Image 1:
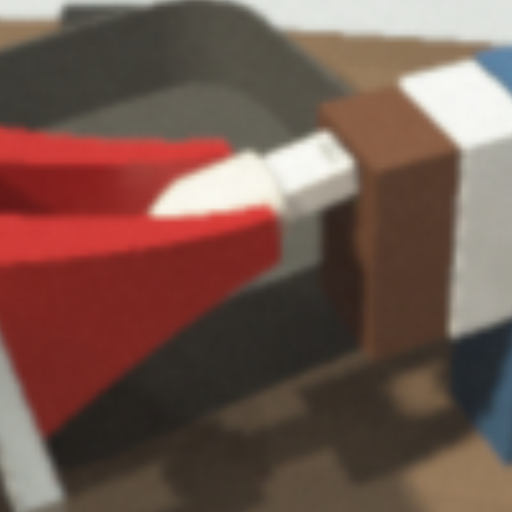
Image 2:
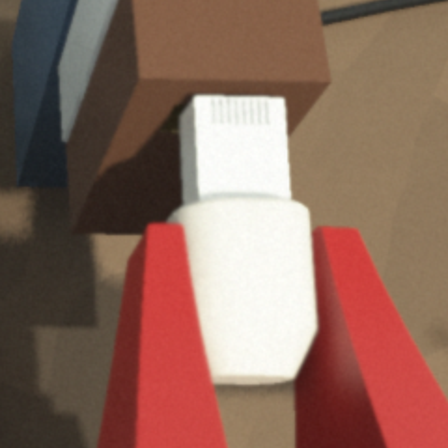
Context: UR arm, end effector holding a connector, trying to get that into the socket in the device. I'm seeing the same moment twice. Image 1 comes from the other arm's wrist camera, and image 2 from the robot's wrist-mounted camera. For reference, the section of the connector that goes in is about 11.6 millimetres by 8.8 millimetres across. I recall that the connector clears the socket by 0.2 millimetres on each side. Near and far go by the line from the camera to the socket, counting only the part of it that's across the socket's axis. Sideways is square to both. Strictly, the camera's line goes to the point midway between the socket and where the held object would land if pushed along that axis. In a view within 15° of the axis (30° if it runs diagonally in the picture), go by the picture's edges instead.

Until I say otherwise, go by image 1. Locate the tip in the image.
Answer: (343, 161)

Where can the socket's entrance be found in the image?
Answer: (345, 177)

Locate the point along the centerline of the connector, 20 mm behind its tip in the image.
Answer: (246, 201)

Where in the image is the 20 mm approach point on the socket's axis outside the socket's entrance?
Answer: (248, 205)

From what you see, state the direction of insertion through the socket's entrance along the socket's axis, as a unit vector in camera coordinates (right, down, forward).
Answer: [0.88, -0.28, 0.38]

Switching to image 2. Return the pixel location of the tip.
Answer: (230, 106)

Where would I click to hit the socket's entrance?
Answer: (210, 119)

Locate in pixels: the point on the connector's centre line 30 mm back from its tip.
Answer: (242, 325)

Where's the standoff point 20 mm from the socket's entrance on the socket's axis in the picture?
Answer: (225, 250)

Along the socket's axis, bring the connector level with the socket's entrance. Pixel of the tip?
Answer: (229, 100)

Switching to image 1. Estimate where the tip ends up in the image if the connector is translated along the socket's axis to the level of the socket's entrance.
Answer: (347, 159)

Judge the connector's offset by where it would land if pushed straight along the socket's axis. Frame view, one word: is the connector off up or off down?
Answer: up

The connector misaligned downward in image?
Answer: No

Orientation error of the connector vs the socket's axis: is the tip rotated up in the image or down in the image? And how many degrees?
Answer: Up, 7 degrees

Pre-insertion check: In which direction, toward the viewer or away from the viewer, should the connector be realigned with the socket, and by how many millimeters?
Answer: Away from the viewer, 4 mm

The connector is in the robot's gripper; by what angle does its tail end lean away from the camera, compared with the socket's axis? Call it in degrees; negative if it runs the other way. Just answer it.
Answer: +6

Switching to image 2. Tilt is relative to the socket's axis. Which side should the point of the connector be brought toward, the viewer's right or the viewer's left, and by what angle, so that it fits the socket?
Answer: The viewer's left, 3°

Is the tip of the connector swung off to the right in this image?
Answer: Yes.
